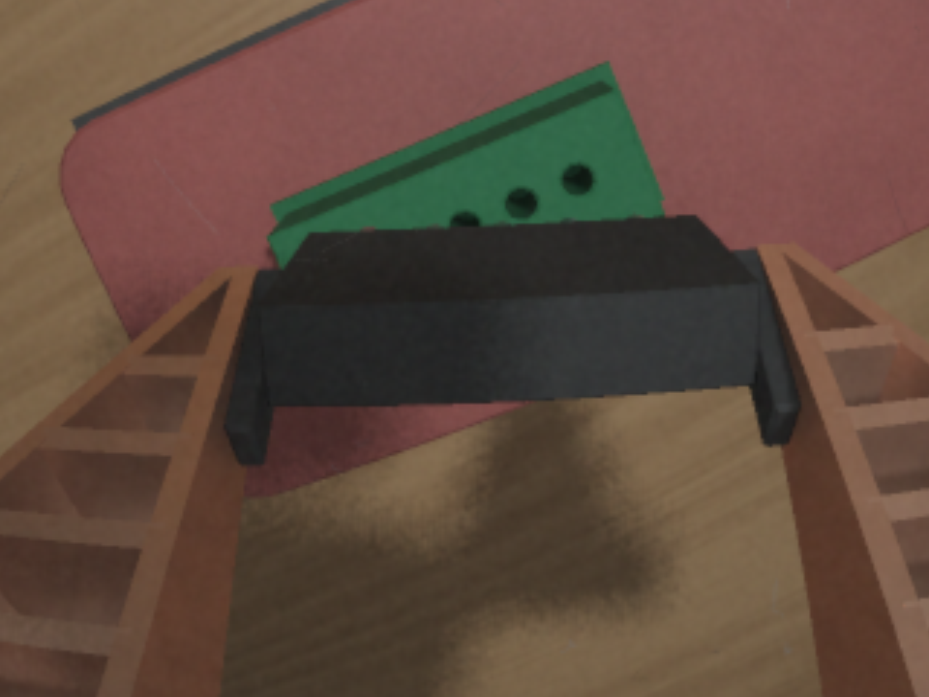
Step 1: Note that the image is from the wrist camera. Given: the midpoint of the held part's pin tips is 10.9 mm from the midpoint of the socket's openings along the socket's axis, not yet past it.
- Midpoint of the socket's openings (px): (464, 228)
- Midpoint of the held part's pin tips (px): (502, 233)
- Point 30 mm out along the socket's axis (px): (459, 297)
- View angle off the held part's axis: 14°
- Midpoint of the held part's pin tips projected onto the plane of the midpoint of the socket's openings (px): (500, 213)
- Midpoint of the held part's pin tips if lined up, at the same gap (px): (463, 249)
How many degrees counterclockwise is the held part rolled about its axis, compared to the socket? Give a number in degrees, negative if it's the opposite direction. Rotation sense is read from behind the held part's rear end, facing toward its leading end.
-21
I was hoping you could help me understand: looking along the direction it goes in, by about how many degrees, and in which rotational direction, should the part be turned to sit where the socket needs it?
21° counterclockwise
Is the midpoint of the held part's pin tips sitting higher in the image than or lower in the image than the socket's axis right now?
Higher
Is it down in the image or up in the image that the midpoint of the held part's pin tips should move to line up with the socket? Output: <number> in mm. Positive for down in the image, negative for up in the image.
+2
